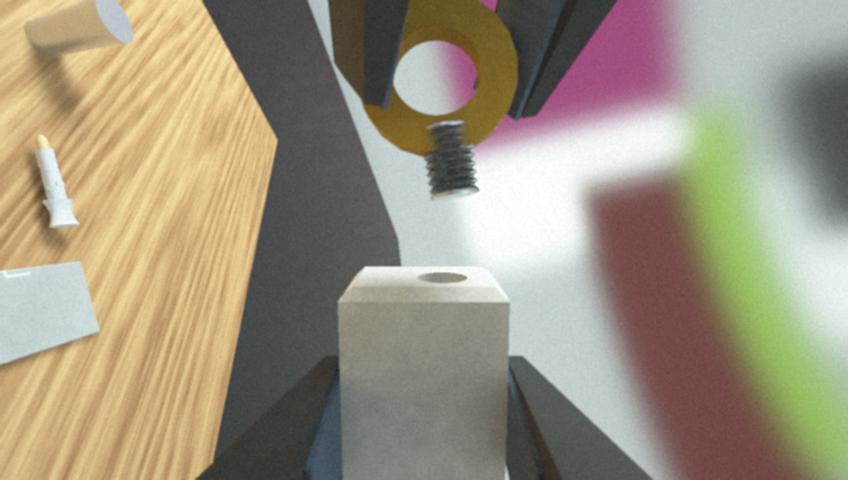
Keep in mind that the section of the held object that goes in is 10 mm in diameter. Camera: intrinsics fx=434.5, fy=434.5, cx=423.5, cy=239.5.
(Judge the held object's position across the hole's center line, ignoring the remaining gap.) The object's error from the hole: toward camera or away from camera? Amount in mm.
Toward camera, 3.9 mm.

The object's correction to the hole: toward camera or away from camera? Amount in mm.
Away from camera, 3.9 mm.

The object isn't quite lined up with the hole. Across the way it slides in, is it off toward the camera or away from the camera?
toward

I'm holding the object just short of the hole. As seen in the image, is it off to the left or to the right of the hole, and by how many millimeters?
To the right, 2.4 mm

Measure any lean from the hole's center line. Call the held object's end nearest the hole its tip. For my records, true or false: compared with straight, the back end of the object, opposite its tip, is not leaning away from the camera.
False

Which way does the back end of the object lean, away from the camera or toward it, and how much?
Away from the camera, 8 degrees.

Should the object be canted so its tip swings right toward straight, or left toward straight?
Left

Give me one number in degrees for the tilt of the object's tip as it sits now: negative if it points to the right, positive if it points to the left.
-10°

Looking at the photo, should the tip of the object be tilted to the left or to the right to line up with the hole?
To the left.
